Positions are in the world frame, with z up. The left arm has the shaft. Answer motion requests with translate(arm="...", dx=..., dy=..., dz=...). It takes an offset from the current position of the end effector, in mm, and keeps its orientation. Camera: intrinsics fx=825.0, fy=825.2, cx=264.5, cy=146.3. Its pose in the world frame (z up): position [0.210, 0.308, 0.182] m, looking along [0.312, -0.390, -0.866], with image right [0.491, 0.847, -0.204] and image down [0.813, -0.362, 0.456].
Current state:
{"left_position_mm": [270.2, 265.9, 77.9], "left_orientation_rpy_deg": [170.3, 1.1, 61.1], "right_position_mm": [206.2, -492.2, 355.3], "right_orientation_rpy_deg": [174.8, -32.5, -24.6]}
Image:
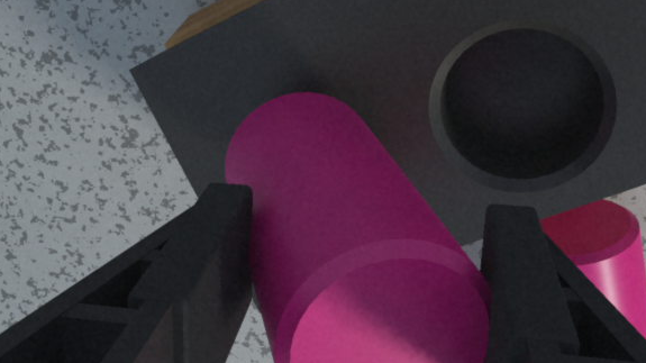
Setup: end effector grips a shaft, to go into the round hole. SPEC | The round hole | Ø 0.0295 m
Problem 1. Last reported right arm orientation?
[174.8, -32.5, -24.6]
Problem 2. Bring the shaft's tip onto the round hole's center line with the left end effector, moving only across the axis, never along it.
translate(arm="left", dx=8.6, dy=40.6, dz=1.4)
